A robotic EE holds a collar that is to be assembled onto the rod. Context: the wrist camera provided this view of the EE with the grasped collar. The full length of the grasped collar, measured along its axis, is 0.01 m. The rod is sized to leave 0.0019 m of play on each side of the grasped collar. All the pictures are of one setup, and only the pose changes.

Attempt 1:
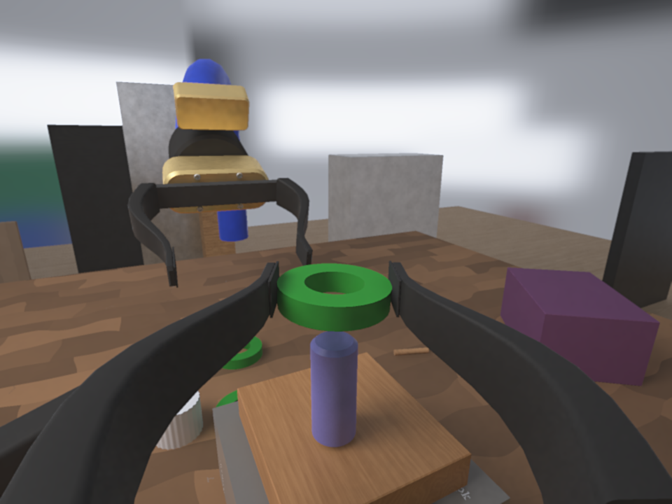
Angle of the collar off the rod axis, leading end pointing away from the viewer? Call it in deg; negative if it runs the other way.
-0.2
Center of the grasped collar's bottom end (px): (333,304)
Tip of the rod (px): (334,340)
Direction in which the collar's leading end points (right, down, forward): [-0.04, 0.96, 0.29]

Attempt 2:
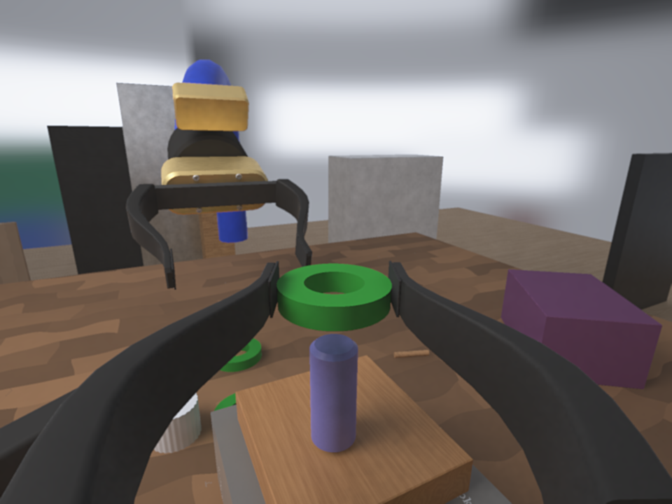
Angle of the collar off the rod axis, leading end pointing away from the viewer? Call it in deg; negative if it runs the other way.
0.0
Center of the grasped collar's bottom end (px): (334,304)
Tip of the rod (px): (333,343)
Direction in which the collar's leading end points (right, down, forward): [-0.01, 0.96, 0.29]

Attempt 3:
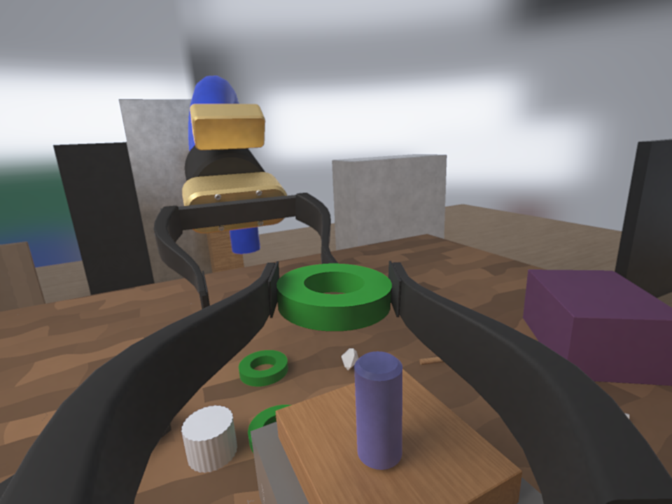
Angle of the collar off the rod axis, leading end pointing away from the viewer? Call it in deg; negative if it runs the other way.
0.3
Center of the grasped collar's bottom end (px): (334,304)
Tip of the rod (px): (378,362)
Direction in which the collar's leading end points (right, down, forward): [0.00, 0.96, 0.29]
